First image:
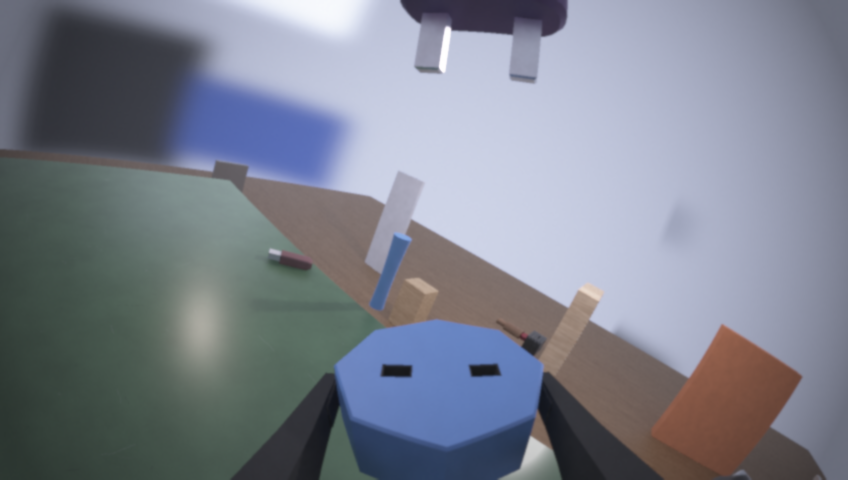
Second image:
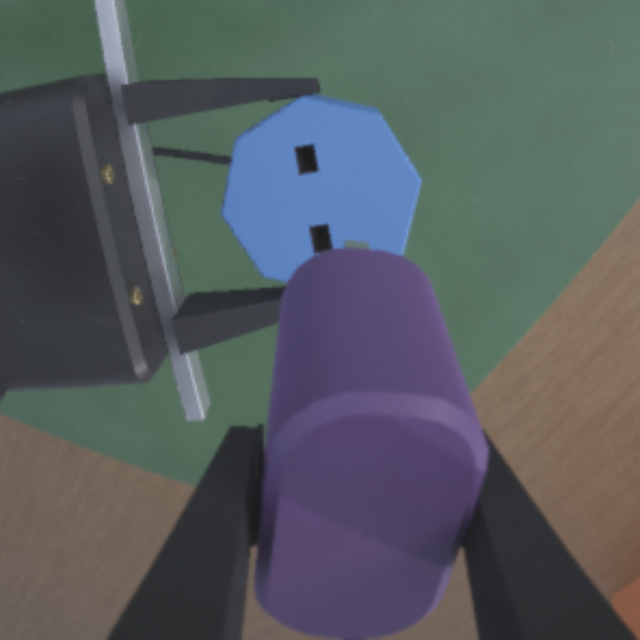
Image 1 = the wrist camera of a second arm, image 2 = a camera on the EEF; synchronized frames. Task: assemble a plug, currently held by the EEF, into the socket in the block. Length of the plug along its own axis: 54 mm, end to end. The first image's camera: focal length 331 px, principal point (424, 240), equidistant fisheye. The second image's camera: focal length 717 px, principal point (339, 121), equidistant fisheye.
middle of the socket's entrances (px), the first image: (441, 371)
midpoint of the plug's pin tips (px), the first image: (474, 74)
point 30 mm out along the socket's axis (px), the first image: (445, 255)
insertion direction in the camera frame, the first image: [-0.01, 0.97, 0.24]
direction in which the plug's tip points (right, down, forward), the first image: [-0.14, 0.97, 0.21]
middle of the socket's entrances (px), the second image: (313, 199)
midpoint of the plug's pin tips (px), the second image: (344, 313)
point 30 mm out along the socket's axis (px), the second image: (307, 227)
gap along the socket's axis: 70.4 mm
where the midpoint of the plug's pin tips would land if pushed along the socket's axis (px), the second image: (345, 218)
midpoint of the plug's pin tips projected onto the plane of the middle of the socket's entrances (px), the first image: (464, 354)

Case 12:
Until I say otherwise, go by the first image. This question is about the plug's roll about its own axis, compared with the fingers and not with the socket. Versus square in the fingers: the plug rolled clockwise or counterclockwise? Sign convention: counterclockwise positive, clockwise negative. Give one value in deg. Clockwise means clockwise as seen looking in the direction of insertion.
-6.0

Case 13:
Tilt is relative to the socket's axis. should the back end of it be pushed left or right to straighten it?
left

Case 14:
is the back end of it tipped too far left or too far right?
right

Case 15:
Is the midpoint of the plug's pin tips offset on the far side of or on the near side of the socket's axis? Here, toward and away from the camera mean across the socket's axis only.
far side

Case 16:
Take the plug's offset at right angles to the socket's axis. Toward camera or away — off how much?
8.2 mm away from the camera.

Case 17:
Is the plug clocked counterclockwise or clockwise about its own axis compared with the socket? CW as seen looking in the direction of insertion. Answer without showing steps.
clockwise

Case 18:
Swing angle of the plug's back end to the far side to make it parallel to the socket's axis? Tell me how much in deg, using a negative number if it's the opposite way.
-2.2

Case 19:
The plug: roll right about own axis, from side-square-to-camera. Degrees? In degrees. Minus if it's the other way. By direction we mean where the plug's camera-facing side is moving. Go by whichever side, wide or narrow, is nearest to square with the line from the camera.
-10.9

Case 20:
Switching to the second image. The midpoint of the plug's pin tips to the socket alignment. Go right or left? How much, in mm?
left, 8.5 mm

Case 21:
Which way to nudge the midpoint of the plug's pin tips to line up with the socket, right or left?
left
